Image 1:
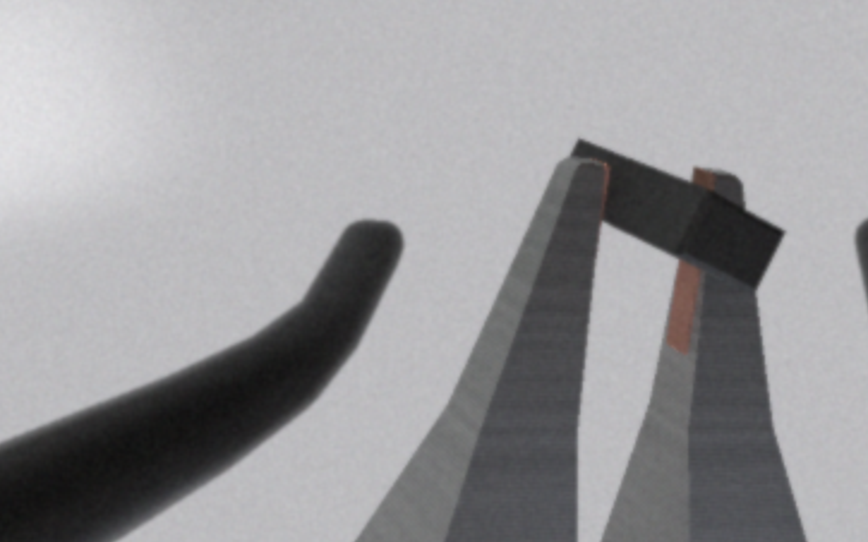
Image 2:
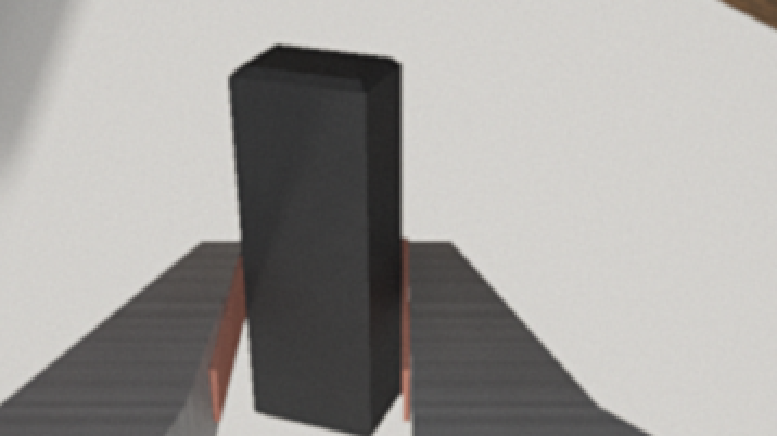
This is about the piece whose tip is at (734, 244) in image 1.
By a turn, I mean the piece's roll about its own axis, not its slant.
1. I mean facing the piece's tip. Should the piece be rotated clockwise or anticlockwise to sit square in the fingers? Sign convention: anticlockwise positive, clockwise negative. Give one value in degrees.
20.8
